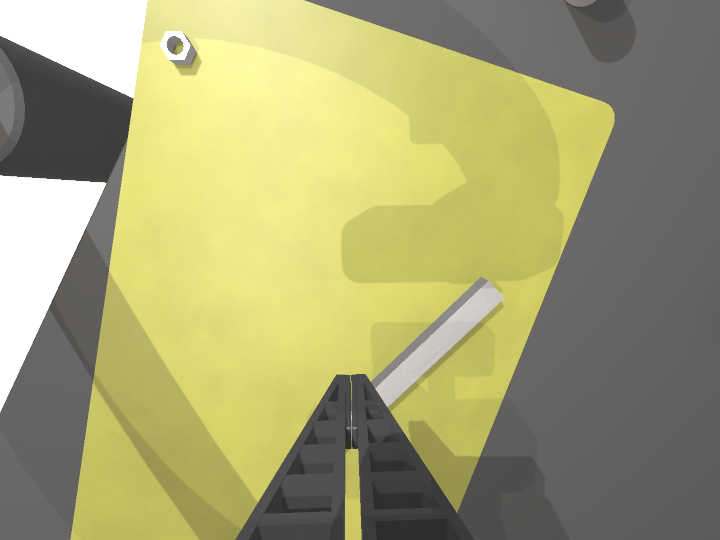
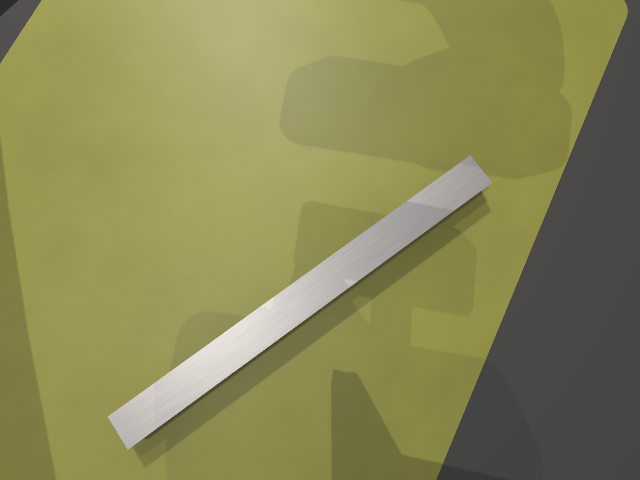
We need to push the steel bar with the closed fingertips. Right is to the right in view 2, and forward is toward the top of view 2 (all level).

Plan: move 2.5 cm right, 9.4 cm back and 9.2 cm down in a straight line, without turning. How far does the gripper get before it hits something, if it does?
All the way
